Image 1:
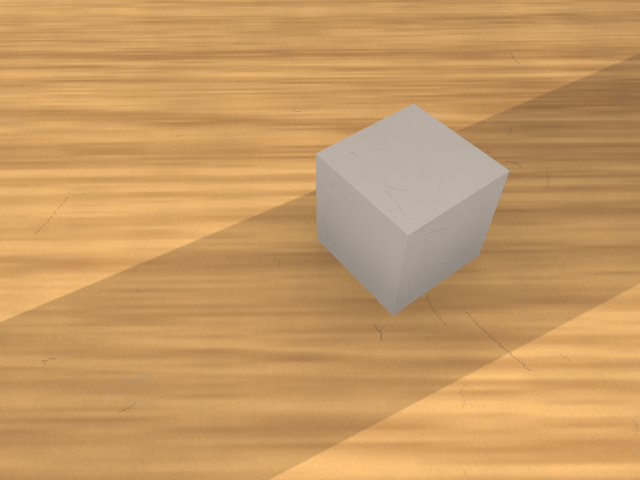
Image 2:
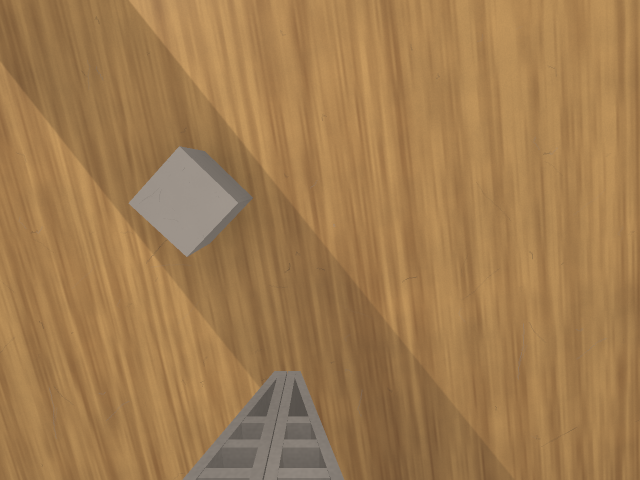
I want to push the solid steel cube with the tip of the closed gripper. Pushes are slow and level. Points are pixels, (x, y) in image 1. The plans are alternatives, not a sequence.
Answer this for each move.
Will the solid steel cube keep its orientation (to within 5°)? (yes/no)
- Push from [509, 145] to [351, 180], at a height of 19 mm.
no
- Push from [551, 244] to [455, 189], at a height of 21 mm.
no
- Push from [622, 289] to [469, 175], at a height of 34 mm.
no
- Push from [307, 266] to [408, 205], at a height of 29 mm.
no
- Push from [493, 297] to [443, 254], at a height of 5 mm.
no
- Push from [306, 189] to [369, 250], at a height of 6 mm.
no
